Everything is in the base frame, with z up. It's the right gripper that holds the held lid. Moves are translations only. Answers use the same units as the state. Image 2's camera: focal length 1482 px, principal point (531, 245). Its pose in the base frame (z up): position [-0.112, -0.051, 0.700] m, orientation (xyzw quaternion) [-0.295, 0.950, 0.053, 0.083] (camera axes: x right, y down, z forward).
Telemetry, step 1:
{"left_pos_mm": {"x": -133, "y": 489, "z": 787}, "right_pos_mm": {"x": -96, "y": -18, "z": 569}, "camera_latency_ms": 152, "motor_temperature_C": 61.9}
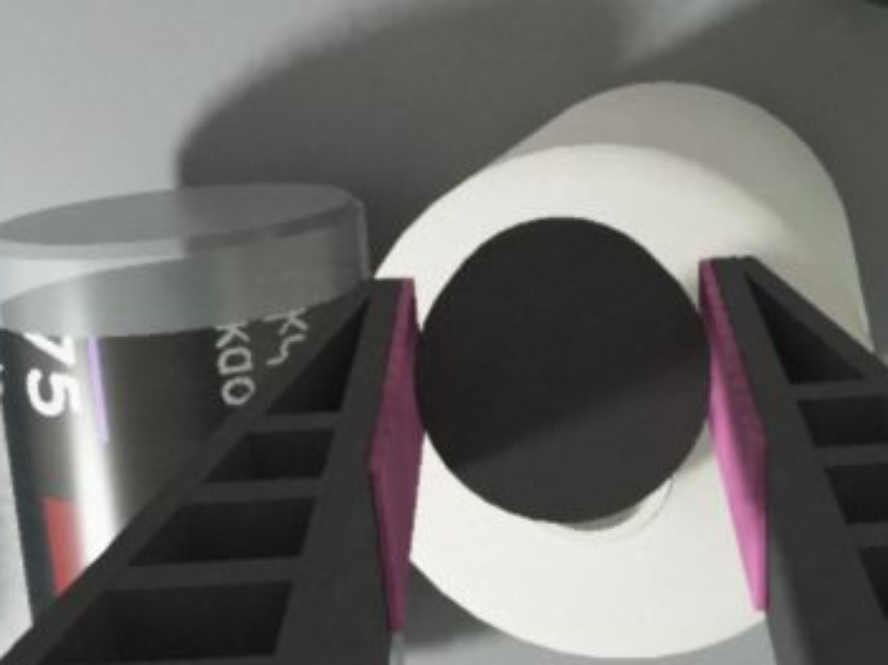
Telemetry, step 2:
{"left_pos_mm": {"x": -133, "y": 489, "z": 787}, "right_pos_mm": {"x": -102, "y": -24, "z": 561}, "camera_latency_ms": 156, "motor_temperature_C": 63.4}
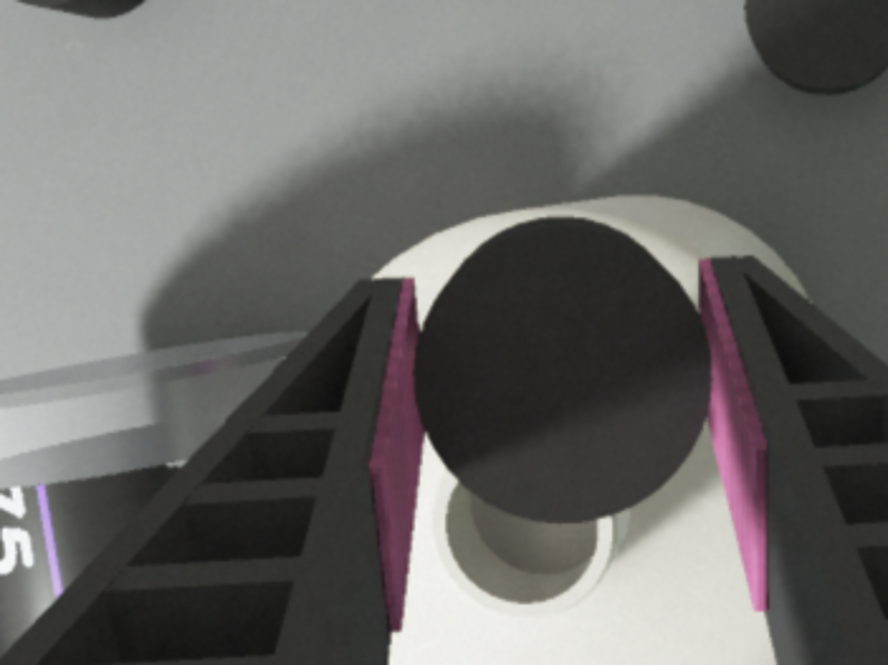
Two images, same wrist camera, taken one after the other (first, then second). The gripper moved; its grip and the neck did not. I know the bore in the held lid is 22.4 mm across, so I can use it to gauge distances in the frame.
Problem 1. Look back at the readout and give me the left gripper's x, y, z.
{"x": -133, "y": 489, "z": 787}
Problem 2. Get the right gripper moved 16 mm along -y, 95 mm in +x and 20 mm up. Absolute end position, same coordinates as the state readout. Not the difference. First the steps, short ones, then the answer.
Now at {"x": -102, "y": -24, "z": 561}
Move by {"x": 95, "y": -16, "z": 20}
x: -102 + 95 = -7
y: -24 - 16 = -40
z: 561 + 20 = 581
=> {"x": -7, "y": -40, "z": 581}
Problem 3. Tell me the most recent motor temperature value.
63.4 C
